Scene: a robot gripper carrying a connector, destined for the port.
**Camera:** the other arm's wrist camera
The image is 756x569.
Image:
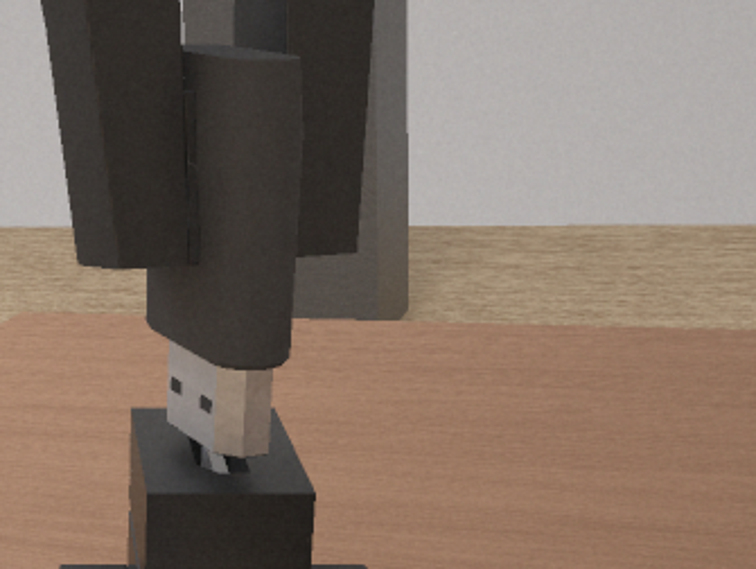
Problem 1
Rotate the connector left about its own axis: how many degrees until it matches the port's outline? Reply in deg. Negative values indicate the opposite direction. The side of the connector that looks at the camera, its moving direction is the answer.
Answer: 21

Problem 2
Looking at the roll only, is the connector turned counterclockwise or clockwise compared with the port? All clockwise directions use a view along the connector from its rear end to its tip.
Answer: counterclockwise

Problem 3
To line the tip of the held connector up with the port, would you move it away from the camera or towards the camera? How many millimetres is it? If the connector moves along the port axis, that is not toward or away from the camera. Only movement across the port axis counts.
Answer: away, 2 mm

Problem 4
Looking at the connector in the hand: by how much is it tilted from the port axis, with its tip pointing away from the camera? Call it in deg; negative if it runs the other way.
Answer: 0

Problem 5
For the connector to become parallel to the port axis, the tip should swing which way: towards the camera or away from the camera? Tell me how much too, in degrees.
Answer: 0 degrees
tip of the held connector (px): (210, 435)
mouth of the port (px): (215, 446)
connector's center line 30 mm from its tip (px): (224, 110)
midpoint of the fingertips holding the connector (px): (215, 259)
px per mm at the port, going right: 10.5
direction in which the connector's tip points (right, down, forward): [0.00, 0.94, 0.34]
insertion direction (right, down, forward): [0.00, 0.94, 0.34]
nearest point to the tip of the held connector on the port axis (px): (216, 430)
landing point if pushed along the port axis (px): (209, 452)
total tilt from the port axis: 0 degrees
